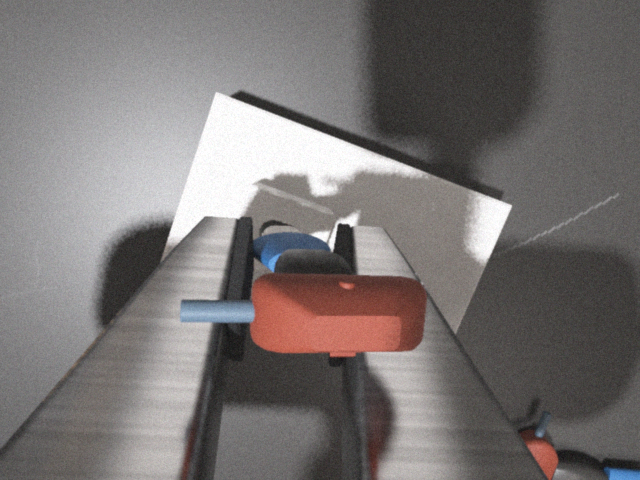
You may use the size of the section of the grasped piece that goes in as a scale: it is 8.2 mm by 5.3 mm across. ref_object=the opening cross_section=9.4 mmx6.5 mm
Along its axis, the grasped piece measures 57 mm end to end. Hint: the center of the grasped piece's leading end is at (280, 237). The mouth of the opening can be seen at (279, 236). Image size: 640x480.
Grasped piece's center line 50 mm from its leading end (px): (339, 310)
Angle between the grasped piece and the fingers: 44°
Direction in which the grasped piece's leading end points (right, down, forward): [-0.20, -0.17, 0.96]
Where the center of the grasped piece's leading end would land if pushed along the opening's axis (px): (281, 230)

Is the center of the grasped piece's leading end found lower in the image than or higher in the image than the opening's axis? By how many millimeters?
Higher, 1.4 mm

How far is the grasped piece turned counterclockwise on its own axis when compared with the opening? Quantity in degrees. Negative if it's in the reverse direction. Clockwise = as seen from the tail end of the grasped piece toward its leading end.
16

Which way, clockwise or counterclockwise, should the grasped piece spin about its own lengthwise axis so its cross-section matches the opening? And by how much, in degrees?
Clockwise, 16°

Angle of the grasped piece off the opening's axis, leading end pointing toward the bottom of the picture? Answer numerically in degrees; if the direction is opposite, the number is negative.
1

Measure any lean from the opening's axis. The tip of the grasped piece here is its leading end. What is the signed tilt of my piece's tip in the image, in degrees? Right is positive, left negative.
-10°

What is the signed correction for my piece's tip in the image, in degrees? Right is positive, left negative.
10°
